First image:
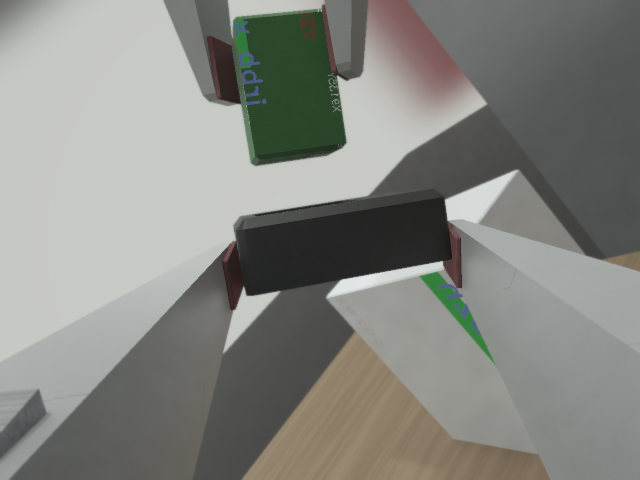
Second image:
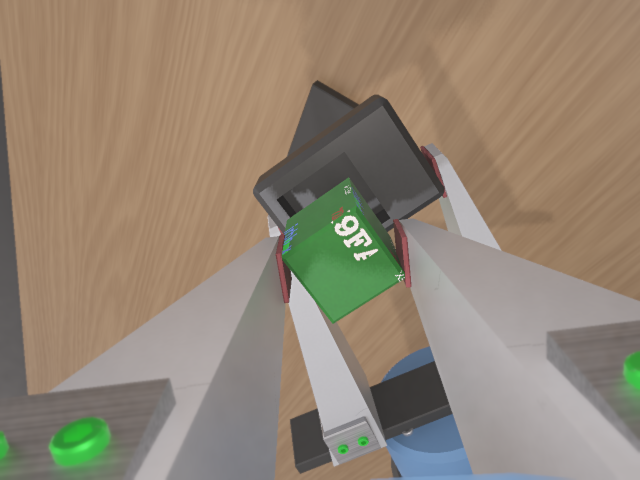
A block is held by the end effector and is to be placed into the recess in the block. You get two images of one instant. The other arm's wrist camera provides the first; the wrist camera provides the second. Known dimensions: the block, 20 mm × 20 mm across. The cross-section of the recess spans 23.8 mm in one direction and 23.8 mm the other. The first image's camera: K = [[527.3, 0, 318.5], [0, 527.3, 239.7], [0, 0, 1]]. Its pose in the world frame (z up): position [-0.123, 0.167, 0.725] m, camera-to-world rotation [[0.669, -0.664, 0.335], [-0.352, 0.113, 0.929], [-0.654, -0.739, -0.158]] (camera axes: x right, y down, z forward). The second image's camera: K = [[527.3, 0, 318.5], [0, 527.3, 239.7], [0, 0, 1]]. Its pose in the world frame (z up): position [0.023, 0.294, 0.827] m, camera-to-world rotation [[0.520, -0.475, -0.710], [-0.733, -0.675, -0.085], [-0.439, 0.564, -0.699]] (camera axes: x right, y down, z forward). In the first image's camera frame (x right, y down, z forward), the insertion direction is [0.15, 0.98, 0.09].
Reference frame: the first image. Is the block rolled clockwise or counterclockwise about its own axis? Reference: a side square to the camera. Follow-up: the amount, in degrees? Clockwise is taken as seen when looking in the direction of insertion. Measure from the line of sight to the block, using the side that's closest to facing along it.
counterclockwise, 8.3°

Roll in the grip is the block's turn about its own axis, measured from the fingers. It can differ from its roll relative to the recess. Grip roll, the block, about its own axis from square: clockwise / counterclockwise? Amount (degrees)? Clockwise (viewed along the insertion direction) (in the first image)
counterclockwise, 27.5°

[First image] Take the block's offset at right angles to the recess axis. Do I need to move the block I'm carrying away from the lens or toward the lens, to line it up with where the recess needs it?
I need to move it away from the lens.

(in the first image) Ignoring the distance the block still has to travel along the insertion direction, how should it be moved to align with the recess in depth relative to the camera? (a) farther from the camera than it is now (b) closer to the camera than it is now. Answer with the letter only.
a

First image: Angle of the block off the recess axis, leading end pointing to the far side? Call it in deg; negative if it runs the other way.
0.0
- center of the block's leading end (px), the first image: (296, 157)
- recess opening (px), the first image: (303, 207)
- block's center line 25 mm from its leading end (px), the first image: (278, 47)
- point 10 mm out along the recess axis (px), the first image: (297, 165)
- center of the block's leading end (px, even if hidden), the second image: (338, 227)
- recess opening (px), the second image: (333, 209)
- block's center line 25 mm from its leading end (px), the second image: (343, 260)
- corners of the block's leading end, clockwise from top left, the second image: (291, 219), (347, 181), (385, 234), (330, 271)
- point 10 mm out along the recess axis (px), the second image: (335, 218)
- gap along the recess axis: 12 mm
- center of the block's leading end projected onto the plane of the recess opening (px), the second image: (337, 215)
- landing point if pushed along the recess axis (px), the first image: (304, 207)
